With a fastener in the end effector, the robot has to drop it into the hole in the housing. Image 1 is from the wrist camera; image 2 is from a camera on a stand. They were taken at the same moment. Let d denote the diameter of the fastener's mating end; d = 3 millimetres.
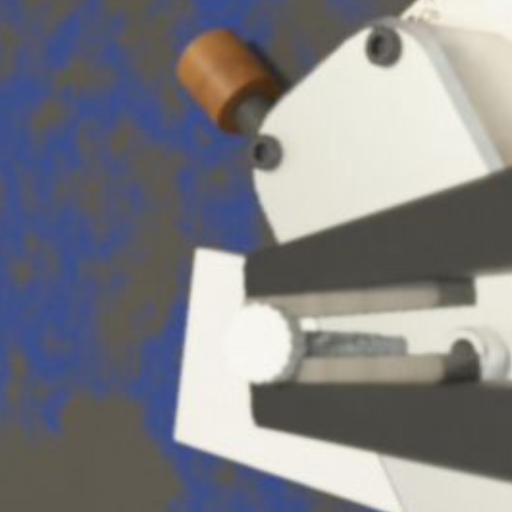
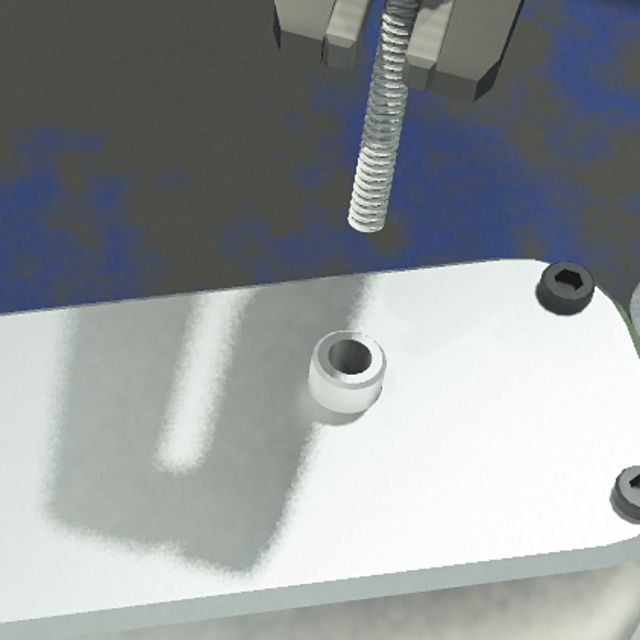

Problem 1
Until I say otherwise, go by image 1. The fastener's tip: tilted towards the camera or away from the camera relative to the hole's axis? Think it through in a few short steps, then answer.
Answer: If it were straight, the fastener would be seen about 38° from end-on
It's seen about 28° from end-on
Its back end leans 38 - 28 = 10° towards the camera, so its tip points away from the camera
Final answer: Away
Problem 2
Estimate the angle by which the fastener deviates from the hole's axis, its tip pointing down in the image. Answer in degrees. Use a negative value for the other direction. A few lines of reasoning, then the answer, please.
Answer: Tip at (397, 347)
20 mm back along its center line: (298, 344)
If it were straight, that would be at (268, 353)
The difference has a component of 7.2 px up in the image
At about 10.34 px/mm, that's 7.2 / 10.34 = 0.7 mm
Its back end leans asin(0.7 / 20) = 2° that way, so its tip points down in the image
Final answer: 2
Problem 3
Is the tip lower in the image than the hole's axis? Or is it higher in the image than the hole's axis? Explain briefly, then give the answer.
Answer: Tip at (397, 347), hole at (462, 354)
Gap along the axis ≈ 14.5 mm
Pushed straight in, it lands at (479, 343)
Its miss has a component of 10.1 px up in the image
Scale that way ≈ 9.0 px/mm
Offset = 10.1 / 9.0 = 1.1 mm
Final answer: Higher
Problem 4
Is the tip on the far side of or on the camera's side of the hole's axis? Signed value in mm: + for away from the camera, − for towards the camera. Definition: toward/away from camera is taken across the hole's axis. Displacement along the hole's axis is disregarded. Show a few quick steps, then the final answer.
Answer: Image 1: tip at (397, 347), hole at (462, 354)
Image 2: tip at (365, 222), hole at (350, 356)
Let g be the gap along the axis, d the offset away from image 1's camera, and s the offset downward in image 1
s ≈ -1.1 mm
In image 1 it looks 6.6 mm out along the axis: 0.59 g + 0.81 d = 6.6
In image 2 it looks 10.8 mm out along the axis: 0.62 g - 0.78 d - 0.06 s = 10.8
Solving: g = 14.4 mm, d = -2.3 mm
Final answer: -2.3
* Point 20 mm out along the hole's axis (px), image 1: (347, 360)
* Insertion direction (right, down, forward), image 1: [0.78, -0.02, 0.63]
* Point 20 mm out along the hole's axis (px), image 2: (382, 200)
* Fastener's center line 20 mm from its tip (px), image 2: (402, 13)
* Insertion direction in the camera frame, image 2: [-0.04, 0.60, 0.80]
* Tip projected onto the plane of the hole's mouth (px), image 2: (343, 333)
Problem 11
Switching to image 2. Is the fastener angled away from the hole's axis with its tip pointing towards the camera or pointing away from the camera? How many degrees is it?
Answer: Towards, 11 deg
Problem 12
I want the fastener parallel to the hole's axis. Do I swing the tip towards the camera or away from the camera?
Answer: Away
